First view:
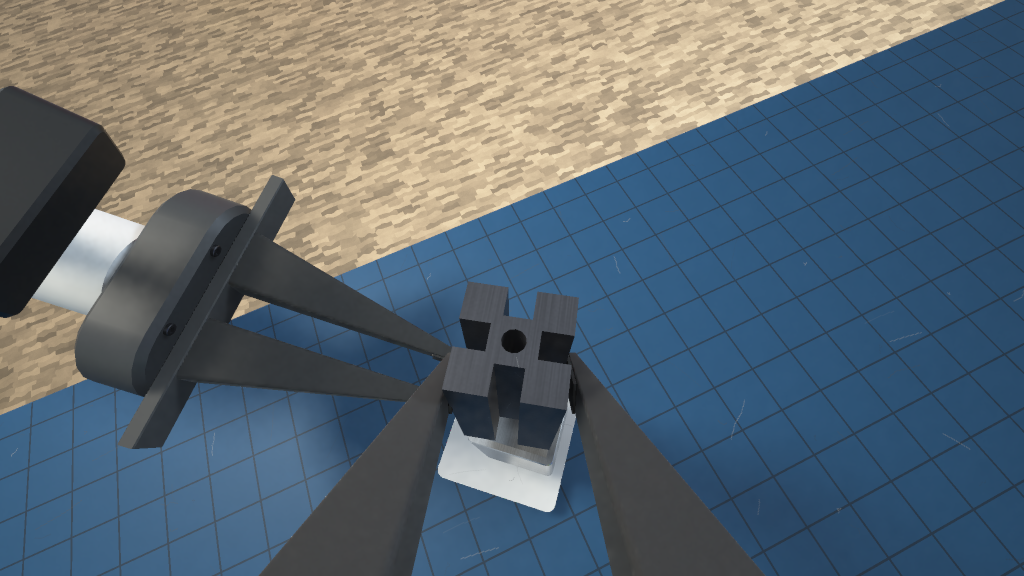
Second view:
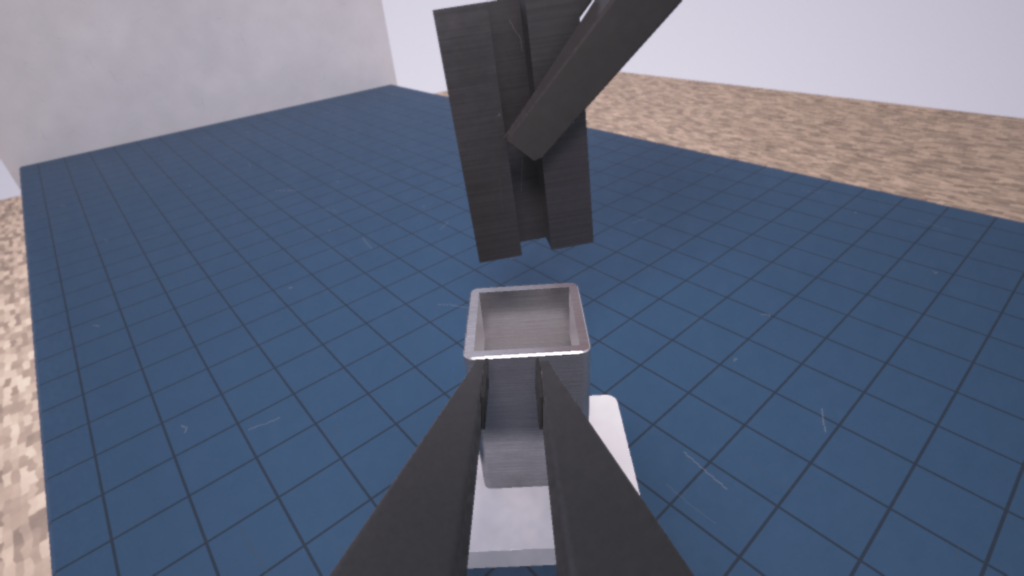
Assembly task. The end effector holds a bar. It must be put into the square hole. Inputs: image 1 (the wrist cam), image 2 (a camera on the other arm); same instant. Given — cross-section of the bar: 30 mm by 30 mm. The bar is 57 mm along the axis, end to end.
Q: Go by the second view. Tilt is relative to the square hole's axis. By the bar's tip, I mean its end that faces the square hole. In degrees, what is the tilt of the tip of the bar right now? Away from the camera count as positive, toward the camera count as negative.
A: -3.6°
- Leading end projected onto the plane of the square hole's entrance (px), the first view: (518, 415)
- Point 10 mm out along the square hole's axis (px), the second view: (523, 290)
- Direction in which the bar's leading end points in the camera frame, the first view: [0.00, 0.48, 0.88]
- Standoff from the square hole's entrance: 30.2 mm
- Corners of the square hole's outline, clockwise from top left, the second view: (479, 292), (569, 287), (579, 345), (473, 351)
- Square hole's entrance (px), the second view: (525, 316)
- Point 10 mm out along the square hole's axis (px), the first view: (518, 405)

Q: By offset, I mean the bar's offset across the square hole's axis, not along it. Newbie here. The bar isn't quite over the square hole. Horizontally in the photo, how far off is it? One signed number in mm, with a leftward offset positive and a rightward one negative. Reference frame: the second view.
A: -2.5 mm

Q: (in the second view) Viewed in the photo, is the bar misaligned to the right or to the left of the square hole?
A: Right
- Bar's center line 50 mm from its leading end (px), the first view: (513, 351)
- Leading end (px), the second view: (527, 230)

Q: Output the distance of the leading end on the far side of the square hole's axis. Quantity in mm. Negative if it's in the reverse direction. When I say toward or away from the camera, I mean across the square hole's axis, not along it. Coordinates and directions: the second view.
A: -0.1

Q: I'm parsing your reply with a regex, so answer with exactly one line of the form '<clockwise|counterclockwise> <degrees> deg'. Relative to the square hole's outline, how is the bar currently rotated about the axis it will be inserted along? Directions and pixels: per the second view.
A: counterclockwise 7.5 deg
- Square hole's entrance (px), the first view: (520, 409)
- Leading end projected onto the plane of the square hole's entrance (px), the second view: (533, 316)

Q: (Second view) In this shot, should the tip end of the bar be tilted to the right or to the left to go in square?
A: It should be tilted to the left.

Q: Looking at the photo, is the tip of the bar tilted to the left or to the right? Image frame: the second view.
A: To the right.

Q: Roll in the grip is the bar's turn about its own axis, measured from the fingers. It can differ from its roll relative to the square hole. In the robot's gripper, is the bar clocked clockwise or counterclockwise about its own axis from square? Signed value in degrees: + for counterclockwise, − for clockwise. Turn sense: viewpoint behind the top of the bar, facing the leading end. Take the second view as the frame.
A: -9.4
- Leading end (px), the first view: (513, 400)
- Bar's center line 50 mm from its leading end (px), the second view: (502, 35)

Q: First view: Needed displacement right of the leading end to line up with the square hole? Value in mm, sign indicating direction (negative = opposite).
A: 0.8

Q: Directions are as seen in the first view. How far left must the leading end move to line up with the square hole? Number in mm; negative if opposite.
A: -0.8
